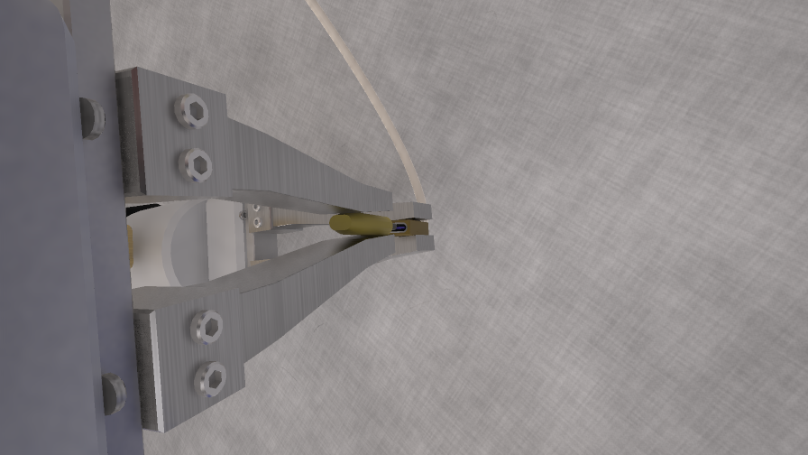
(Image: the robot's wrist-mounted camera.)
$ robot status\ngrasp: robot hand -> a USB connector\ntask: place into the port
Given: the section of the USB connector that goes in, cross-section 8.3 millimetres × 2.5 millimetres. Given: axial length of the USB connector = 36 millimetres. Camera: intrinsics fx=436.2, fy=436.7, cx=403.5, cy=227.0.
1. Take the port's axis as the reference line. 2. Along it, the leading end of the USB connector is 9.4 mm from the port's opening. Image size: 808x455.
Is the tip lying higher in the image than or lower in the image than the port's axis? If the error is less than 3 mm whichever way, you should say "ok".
ok
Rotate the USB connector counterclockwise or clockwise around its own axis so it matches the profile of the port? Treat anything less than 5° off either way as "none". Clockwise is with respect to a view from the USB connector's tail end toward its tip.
none
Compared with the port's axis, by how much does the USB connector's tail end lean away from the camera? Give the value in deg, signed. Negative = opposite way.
0
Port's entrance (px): (395, 227)
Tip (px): (386, 227)
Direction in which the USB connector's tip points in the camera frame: [0.35, 0.04, 0.94]
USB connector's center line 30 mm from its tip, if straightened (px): (348, 223)
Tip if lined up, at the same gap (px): (386, 226)
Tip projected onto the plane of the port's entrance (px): (396, 227)
